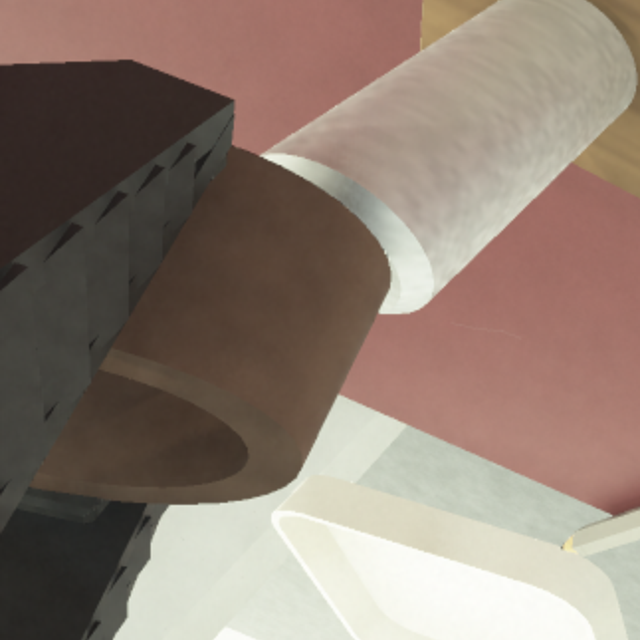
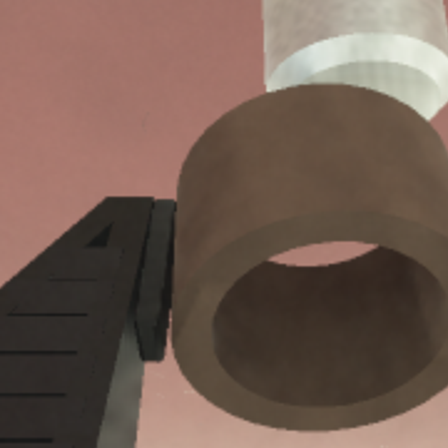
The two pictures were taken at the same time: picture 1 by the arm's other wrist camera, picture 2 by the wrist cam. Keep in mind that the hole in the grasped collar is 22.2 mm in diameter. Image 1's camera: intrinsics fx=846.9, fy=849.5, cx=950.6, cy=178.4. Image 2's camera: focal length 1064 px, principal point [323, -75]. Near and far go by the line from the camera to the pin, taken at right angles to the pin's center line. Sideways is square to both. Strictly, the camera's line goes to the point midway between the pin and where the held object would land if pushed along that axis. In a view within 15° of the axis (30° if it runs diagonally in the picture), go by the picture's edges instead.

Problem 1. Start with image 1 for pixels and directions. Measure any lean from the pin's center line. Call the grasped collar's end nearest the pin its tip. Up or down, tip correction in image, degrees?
Down 18°
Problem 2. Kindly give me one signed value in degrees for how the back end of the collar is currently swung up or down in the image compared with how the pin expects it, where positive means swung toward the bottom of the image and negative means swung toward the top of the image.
+18°
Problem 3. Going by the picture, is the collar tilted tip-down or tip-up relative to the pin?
tip-up
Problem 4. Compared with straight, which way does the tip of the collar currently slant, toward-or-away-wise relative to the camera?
Away from the camera
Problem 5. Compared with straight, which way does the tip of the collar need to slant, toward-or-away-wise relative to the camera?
Toward the camera
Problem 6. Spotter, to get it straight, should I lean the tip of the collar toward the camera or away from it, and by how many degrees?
Toward the camera, 6°
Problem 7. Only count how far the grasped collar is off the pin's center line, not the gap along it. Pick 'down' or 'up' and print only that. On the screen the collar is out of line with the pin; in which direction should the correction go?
down
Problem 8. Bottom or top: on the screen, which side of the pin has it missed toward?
top
